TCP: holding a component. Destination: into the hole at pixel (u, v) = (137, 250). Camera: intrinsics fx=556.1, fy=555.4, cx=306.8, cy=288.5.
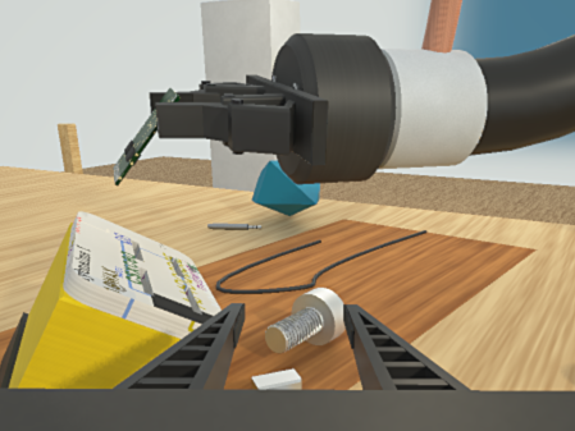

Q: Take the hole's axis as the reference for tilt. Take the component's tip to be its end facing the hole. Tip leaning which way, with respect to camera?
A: Away from the camera.

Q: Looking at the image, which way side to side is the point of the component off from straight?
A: Left

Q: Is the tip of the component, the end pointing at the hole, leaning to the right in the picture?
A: No

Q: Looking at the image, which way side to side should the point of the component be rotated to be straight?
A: Right

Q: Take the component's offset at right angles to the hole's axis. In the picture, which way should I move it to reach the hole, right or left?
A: right
